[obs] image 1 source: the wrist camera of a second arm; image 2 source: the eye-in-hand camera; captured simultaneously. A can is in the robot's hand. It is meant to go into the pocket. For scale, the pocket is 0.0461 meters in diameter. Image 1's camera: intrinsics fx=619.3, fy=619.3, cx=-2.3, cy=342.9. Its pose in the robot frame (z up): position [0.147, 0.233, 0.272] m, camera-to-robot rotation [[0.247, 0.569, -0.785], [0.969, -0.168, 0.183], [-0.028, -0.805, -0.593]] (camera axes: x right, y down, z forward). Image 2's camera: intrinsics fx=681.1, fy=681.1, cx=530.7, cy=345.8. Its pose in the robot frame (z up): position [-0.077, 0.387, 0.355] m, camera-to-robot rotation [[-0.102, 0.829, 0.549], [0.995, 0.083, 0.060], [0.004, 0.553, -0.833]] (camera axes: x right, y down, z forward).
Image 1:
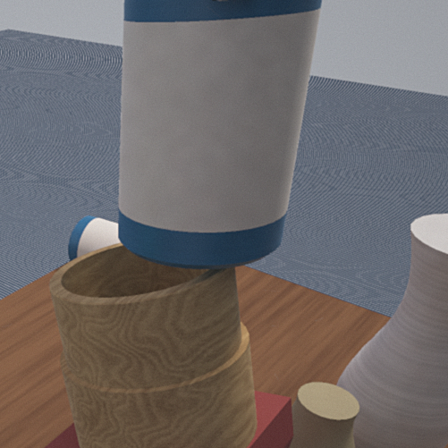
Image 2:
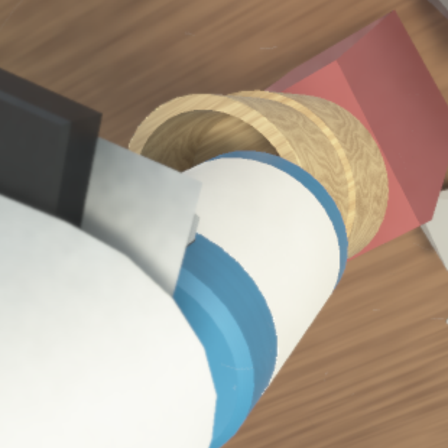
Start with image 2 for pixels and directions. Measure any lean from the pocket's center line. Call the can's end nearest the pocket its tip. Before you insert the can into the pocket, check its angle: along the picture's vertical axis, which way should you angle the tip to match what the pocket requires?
Down

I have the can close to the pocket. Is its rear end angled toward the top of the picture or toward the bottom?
Bottom

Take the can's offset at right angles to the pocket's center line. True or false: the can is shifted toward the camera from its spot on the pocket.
True

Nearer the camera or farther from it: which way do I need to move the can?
Farther from it.

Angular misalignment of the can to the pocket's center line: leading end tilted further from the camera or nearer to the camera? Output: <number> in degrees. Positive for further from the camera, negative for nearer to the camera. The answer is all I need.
5

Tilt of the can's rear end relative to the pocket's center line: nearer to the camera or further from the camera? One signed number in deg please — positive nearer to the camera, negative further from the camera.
5

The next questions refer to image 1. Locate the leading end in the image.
(196, 240)

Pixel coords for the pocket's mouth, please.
(137, 265)

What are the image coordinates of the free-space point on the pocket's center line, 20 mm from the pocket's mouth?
(126, 200)

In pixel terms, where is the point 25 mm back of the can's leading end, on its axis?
(204, 152)

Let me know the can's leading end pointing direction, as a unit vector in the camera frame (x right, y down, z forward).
[0.07, 0.86, 0.50]

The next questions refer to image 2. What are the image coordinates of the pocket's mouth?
(215, 200)

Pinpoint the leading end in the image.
(265, 235)

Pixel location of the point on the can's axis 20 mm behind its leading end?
(235, 261)

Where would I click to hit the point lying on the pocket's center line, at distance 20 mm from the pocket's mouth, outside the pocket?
(168, 208)

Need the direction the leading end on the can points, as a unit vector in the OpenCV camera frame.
[0.00, -0.45, 0.89]

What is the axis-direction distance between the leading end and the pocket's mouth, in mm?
4

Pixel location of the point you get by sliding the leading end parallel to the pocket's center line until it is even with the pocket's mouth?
(272, 232)

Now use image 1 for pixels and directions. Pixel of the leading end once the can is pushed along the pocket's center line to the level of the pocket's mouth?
(198, 254)
